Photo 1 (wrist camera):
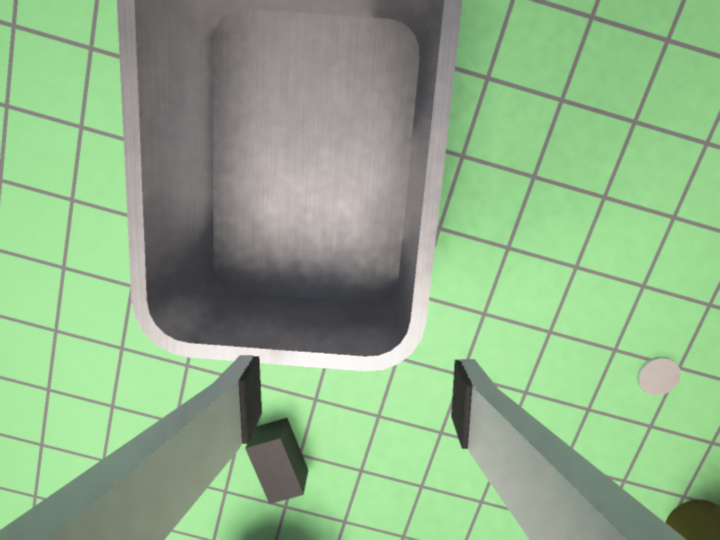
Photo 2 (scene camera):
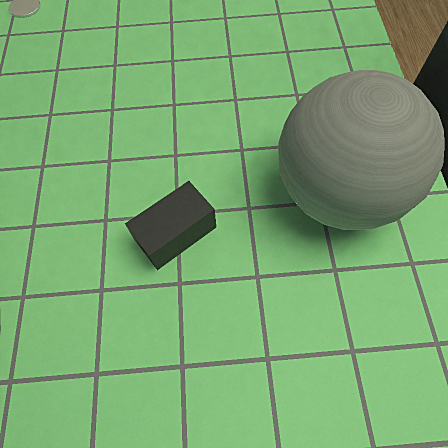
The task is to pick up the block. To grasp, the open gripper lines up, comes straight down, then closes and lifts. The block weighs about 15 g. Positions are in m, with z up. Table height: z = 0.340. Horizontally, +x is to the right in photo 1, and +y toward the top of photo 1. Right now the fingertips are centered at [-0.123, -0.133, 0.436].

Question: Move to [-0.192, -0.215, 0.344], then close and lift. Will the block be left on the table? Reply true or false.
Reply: false

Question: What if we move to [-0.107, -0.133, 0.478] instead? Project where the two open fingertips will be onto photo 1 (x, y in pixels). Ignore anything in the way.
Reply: [282, 469] and [551, 475]

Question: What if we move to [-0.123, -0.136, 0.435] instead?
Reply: [262, 390] and [451, 394]
